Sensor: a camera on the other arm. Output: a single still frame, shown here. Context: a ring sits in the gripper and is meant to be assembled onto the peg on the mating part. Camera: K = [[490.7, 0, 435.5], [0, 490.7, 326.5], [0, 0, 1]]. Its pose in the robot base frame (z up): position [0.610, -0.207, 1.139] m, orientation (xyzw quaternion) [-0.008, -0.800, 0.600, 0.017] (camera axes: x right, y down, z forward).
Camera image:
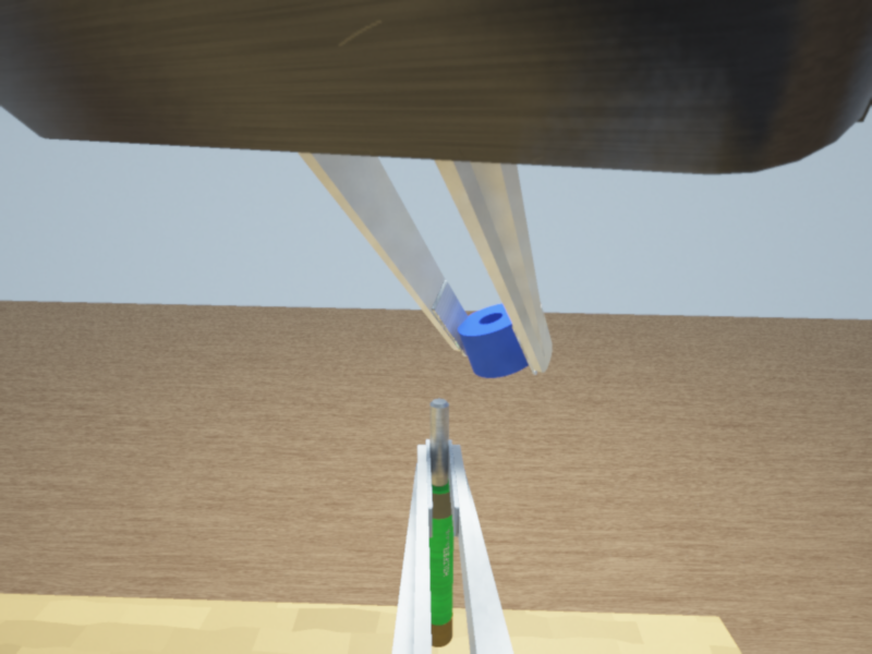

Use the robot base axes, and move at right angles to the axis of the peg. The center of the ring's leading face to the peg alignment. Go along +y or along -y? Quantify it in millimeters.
+y, 9.7 mm
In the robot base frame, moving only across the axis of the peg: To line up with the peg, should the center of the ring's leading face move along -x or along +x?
+x
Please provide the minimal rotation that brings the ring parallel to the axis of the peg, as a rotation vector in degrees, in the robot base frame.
[4, -20, 0]
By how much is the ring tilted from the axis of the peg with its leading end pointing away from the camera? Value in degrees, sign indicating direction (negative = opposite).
7
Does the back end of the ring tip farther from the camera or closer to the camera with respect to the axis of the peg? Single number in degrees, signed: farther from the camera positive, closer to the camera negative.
-7
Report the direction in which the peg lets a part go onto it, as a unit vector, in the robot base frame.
[-0.01, 0.00, -1.00]
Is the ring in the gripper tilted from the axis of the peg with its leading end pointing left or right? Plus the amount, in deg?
right, 20°
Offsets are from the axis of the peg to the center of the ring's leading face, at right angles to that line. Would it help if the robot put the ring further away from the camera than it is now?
No
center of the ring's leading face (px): [505, 360]
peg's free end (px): [439, 401]
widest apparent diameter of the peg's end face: 14 px
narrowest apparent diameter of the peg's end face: 6 px
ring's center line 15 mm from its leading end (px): [491, 320]
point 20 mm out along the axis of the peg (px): [439, 342]
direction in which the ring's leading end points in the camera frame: [0.34, 0.88, 0.34]
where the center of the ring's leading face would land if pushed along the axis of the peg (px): [503, 388]
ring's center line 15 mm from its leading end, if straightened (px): [507, 317]
